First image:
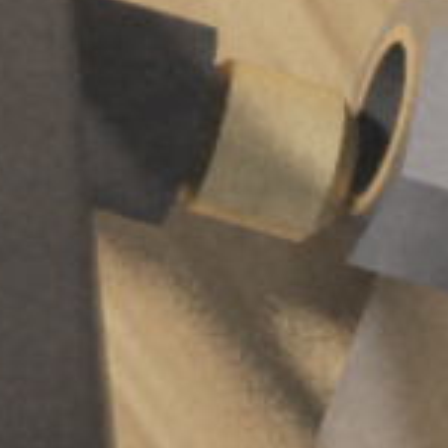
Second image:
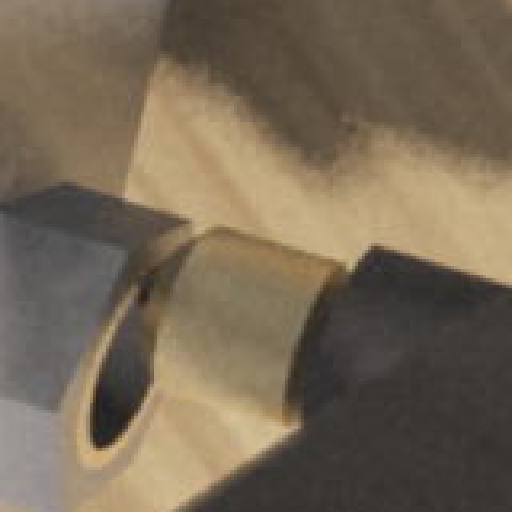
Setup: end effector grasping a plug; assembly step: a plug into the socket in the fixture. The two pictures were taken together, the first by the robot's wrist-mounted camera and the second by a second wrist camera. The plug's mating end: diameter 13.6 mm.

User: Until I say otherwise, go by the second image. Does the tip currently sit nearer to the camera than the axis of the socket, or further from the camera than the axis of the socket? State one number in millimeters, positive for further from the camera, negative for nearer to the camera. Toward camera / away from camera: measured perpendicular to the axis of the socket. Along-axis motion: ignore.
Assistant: -1.6
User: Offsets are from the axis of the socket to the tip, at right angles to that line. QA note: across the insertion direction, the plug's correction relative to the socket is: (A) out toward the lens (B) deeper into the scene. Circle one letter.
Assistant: B
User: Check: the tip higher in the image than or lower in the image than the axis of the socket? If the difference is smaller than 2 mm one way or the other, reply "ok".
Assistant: higher
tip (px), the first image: [339, 171]
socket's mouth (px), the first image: [377, 118]
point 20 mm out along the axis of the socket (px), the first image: [155, 51]
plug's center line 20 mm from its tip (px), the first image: [120, 106]
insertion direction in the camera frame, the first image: [0.95, 0.30, 0.06]
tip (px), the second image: [168, 300]
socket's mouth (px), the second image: [131, 364]
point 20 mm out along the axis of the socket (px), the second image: [377, 438]
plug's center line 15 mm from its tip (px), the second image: [353, 355]
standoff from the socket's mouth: 1.4 mm
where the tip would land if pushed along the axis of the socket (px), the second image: [151, 295]
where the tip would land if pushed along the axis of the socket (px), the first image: [354, 175]
